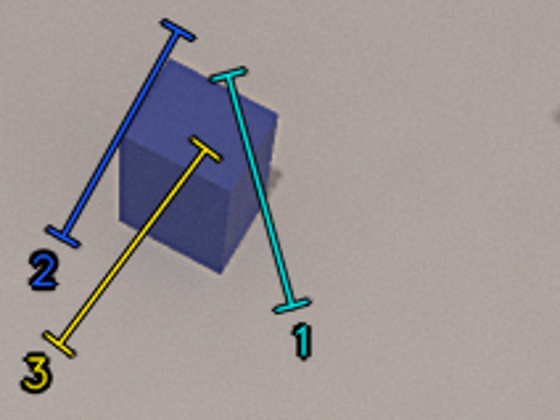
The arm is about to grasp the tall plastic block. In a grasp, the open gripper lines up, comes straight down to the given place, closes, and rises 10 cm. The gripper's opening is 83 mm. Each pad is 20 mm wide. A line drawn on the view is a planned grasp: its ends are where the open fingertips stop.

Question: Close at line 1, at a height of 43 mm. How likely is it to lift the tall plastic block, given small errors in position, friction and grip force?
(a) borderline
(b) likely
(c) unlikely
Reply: c
